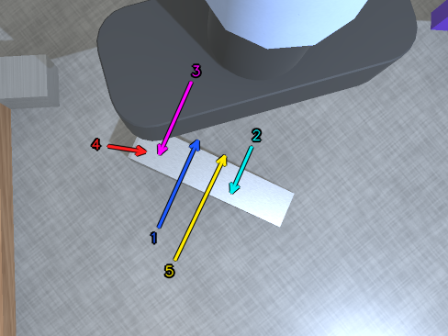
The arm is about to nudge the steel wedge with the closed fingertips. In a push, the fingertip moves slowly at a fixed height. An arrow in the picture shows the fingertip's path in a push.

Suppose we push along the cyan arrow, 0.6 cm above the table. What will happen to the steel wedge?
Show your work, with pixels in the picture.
The push goes from (251, 147) to (231, 191).
In the picture, it goes mostly down.
The center of mass is at (193, 167).
The push's line passes right of the center of mass.
Pushing down, right of the center of mass, turns it clockwise.
Answer: It slides, and turns clockwise by about 25° (seen from above).
